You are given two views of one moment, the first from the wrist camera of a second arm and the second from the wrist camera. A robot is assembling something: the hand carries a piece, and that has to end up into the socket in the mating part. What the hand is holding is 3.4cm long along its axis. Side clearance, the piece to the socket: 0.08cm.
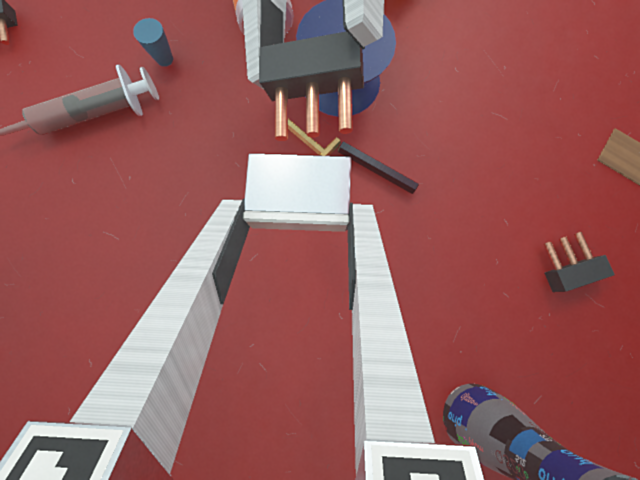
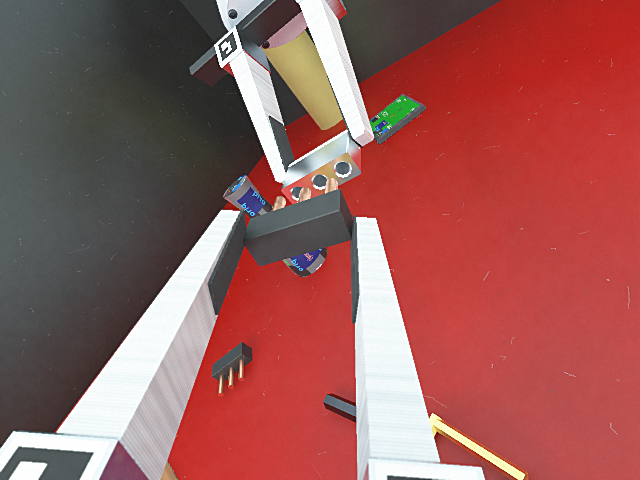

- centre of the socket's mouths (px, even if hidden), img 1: x=300, y=163
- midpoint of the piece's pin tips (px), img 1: x=312, y=134
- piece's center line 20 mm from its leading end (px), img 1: x=312, y=84
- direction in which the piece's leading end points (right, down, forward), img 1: [0.01, 0.99, -0.16]
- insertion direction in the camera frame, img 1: [-0.04, 0.98, -0.19]
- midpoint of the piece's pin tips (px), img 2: x=305, y=192
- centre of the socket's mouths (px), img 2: x=319, y=181
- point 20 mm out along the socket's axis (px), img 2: x=315, y=208
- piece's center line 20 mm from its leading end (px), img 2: x=300, y=218
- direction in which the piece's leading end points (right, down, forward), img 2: [0.06, -0.61, 0.79]
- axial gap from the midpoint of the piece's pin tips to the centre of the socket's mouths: 9.6 mm
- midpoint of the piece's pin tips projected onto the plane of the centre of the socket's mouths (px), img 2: x=308, y=180
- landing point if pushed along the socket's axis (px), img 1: x=311, y=159
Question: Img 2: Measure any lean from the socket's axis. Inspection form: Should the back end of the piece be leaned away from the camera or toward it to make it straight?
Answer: The back end should be leaned 4° away from the camera.
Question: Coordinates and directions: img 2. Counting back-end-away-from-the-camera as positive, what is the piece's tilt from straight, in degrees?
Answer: -4 degrees
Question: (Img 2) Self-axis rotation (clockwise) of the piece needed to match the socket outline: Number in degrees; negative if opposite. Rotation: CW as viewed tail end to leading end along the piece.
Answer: -12
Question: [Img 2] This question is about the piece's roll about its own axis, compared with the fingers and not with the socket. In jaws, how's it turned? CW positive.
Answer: -24°
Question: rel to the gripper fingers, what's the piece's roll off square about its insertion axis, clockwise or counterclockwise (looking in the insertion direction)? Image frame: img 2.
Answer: counterclockwise
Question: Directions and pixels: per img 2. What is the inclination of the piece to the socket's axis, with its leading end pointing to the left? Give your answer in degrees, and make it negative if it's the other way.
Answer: 1
